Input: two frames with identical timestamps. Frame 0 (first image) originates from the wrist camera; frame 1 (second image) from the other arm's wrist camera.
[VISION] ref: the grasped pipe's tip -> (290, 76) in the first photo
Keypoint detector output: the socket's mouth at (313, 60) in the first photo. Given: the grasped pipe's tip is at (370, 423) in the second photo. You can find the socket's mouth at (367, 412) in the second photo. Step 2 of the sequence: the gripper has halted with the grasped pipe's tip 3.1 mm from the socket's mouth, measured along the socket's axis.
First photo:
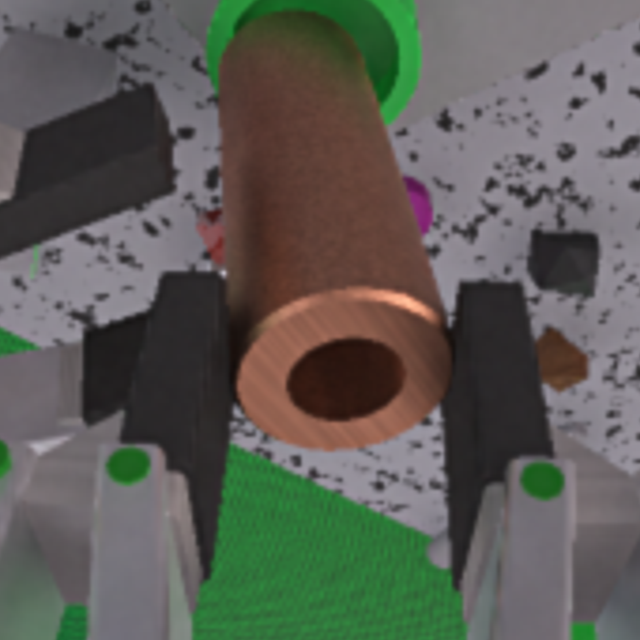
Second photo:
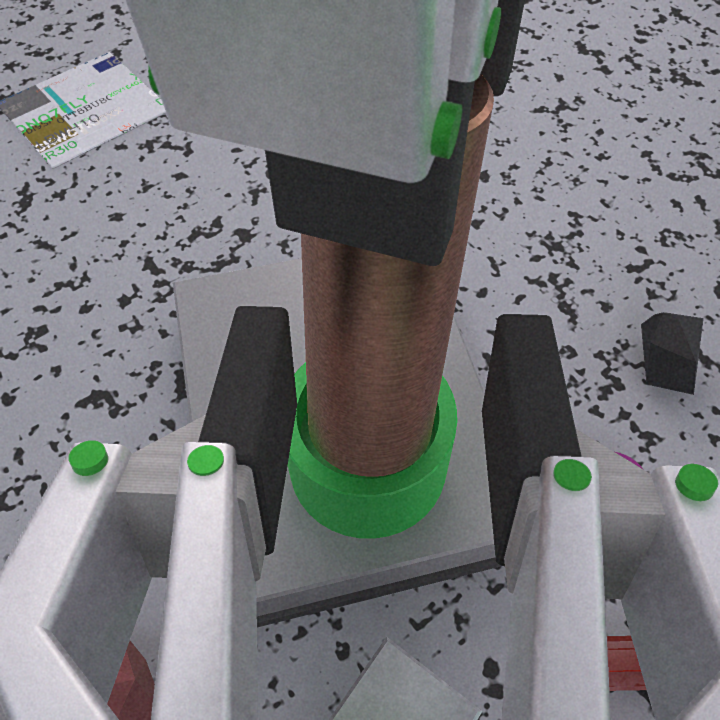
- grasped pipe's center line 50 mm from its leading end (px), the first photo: (318, 224)
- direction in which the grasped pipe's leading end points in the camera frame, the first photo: [-0.09, -0.68, 0.72]
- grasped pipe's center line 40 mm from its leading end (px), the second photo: (379, 299)
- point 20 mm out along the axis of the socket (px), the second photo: (367, 367)
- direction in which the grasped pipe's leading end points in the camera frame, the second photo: [-0.03, 0.66, 0.75]
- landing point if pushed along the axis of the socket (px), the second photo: (370, 429)
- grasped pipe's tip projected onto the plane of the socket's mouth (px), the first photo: (291, 69)

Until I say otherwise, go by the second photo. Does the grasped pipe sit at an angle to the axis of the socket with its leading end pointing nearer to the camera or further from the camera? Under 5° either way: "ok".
nearer

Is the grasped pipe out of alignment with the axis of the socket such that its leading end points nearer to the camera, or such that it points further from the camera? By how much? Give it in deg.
nearer, 8°

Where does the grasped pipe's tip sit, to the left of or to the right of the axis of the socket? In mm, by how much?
right, 0.5 mm

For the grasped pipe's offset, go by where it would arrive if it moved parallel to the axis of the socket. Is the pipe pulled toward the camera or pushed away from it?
pulled

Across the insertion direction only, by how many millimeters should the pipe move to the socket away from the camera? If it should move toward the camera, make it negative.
+4.6 mm

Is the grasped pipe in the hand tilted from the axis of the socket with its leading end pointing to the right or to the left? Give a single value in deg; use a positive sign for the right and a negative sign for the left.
-2

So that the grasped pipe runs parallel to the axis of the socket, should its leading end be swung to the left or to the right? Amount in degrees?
right, 2°

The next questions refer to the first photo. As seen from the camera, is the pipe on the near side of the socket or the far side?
far
